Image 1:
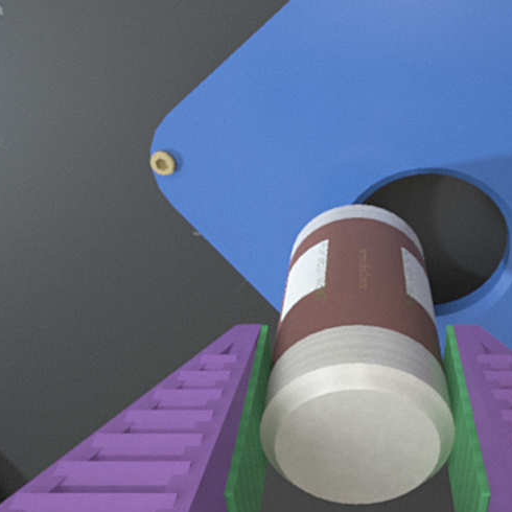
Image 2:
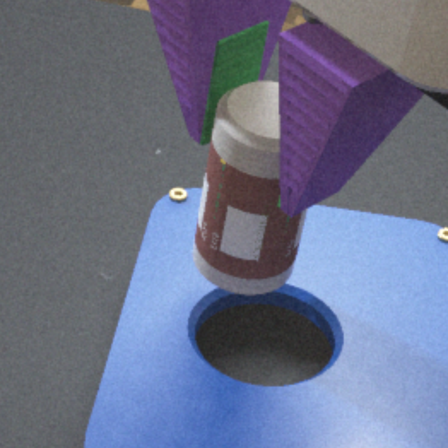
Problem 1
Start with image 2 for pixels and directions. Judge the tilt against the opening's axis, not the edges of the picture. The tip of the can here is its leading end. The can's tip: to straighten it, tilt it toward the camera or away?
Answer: Toward, by 3°.

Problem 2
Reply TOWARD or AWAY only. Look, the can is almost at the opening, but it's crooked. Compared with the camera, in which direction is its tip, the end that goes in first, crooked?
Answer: AWAY

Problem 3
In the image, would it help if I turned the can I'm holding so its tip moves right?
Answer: Yes

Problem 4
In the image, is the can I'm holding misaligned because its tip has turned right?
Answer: No

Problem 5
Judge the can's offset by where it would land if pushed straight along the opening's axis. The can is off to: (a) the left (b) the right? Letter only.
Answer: a

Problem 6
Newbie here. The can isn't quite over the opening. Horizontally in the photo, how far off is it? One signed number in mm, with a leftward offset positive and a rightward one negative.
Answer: +7 mm

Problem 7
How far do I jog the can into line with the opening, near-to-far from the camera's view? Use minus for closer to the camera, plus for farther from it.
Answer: -11 mm

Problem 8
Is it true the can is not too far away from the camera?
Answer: No

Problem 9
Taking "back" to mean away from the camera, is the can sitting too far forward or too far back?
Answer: too far back
